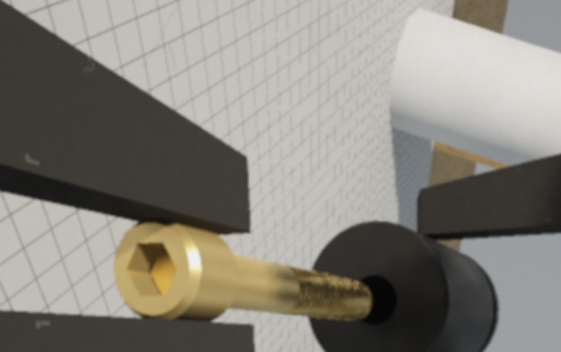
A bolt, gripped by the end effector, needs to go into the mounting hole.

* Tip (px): x=354, y=300
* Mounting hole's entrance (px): x=374, y=300
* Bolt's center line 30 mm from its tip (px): x=172, y=272
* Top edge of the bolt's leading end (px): x=356, y=281
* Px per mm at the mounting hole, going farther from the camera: 7.4
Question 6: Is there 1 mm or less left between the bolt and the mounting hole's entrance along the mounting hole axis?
Yes
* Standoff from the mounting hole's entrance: 1 mm
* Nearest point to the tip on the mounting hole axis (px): x=372, y=299
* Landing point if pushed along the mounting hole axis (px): x=356, y=301
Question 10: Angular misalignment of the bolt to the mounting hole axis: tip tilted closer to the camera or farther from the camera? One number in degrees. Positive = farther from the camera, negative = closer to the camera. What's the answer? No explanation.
0.6
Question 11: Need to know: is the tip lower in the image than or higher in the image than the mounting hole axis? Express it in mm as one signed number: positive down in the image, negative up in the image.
0
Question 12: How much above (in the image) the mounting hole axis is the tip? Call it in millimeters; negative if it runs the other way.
0
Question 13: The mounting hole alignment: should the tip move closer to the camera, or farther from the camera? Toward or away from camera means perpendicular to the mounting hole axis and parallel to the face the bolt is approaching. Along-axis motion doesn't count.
Closer
